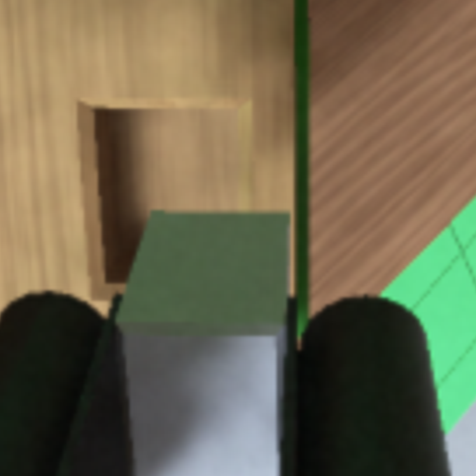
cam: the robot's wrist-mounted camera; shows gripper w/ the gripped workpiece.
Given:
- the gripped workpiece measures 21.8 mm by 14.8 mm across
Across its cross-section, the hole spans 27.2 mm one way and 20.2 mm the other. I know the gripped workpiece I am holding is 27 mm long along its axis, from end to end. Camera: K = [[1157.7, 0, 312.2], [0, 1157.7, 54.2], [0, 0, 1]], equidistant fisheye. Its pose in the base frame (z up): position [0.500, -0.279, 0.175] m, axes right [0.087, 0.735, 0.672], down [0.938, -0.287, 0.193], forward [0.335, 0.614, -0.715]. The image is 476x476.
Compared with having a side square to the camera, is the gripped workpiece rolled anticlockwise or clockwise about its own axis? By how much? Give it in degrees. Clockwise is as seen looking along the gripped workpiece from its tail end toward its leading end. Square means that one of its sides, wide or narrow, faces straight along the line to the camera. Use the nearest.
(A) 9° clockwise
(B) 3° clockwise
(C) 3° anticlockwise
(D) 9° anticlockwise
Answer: D

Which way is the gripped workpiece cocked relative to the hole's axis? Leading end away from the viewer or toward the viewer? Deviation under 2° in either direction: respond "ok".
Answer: ok

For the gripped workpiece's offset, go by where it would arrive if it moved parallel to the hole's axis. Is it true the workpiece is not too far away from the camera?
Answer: Yes

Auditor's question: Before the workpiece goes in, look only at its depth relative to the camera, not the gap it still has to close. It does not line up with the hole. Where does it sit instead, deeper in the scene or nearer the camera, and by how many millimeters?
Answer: Nearer the camera, 5.8 mm

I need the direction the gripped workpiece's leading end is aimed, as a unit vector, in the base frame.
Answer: [0.08, 0.67, -0.74]

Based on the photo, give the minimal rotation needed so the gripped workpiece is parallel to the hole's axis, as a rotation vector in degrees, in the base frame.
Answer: [0, 0, 0]

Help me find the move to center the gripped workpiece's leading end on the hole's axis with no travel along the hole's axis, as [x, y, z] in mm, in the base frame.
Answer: [2.4, -8.2, -7.1]
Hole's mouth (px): [167, 204]
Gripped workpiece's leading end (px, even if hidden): [223, 298]
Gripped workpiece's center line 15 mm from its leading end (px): [213, 367]
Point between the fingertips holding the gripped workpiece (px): [209, 385]
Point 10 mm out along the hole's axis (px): [158, 233]
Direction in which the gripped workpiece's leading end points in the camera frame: [0.00, -0.26, 0.97]
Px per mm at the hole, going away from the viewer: 6.5
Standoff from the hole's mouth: 35.3 mm
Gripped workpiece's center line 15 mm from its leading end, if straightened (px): [213, 367]
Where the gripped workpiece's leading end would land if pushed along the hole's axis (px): [241, 182]
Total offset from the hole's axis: 11.1 mm
